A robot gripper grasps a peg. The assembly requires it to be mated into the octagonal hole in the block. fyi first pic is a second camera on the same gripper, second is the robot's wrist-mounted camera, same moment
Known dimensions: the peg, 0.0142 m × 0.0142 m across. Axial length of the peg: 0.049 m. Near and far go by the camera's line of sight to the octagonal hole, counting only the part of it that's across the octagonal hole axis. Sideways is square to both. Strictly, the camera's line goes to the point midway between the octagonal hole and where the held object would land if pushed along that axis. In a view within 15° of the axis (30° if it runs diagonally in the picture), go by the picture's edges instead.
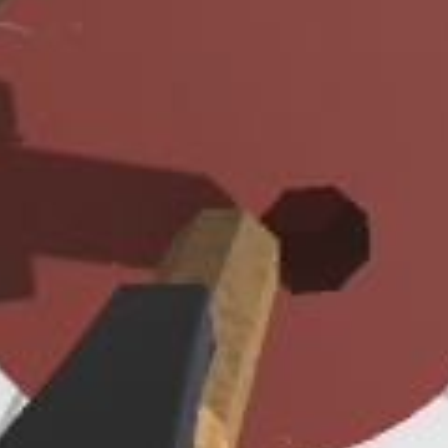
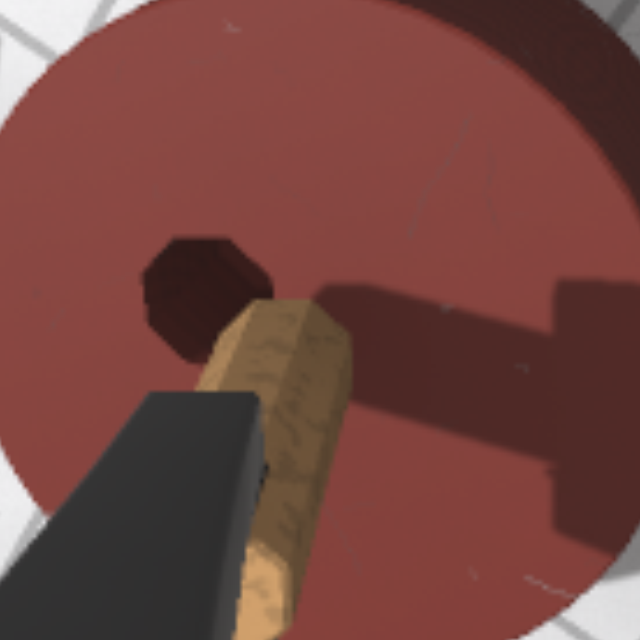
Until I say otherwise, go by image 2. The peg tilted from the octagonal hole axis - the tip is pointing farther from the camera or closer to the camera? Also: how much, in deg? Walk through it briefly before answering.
Tip at (287, 357)
10 mm back along its center line: (273, 396)
If it were straight, that would be at (257, 397)
The difference has a component of 10.7 px closer to the camera
At about 8.13 px/mm, that's 10.7 / 8.13 = 1.3 mm
Its rear end leans asin(1.3 / 10) = 7° that way, so its tip points farther from the camera
Answer: Farther, 7°
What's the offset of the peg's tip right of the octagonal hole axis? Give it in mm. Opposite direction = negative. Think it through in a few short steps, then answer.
Tip at (287, 357), octagonal hole at (208, 302)
Gap along the axis ≈ 8.9 mm
Pushed straight in, it lands at (312, 326)
Its miss has a component of 94.2 px right
Scale that way ≈ 8.69 px/mm
Offset = 94.2 / 8.69 = 10.8 mm
Answer: 10.8
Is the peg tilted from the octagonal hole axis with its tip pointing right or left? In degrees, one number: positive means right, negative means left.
-7
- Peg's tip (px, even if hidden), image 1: (226, 256)
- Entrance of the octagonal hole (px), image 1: (312, 240)
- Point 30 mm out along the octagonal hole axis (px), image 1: (336, 330)
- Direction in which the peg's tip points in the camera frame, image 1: [0.02, -0.45, 0.89]
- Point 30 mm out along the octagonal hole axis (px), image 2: (101, 416)
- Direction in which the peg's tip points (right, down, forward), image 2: [0.02, -0.45, 0.89]
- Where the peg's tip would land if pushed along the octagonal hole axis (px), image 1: (224, 233)
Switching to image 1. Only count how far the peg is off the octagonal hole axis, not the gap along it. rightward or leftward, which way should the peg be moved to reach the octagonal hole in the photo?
rightward
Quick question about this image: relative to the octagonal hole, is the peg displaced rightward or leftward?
It's displaced leftward.
